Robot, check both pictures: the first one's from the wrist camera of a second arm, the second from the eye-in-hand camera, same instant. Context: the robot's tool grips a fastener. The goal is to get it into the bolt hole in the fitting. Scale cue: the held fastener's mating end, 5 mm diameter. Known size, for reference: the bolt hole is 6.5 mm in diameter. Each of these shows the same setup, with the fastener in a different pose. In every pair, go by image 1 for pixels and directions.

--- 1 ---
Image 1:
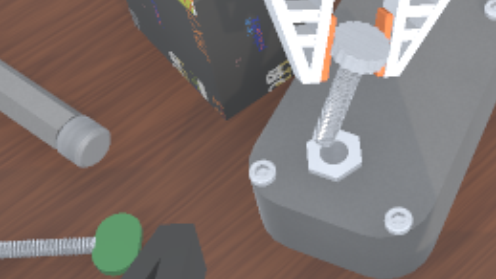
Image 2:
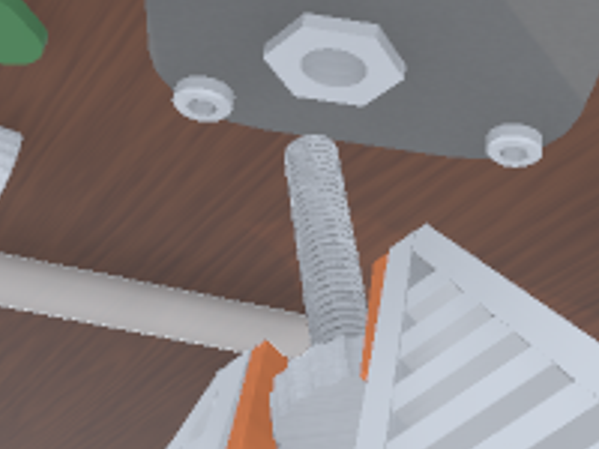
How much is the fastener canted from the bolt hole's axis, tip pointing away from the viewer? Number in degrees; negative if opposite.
-8

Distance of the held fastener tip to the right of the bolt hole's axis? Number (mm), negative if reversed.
-2.0

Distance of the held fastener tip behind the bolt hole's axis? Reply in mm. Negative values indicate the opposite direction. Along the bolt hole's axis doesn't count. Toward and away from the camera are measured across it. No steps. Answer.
-1.6

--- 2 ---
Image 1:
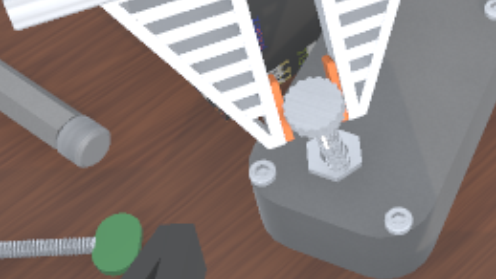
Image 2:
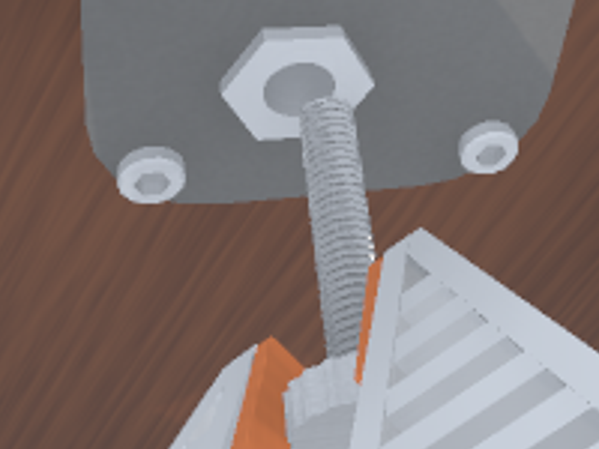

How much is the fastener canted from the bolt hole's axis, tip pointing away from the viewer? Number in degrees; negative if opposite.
7

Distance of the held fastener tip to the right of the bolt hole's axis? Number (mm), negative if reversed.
0.9

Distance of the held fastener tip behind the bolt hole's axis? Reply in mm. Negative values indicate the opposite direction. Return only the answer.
-3.3
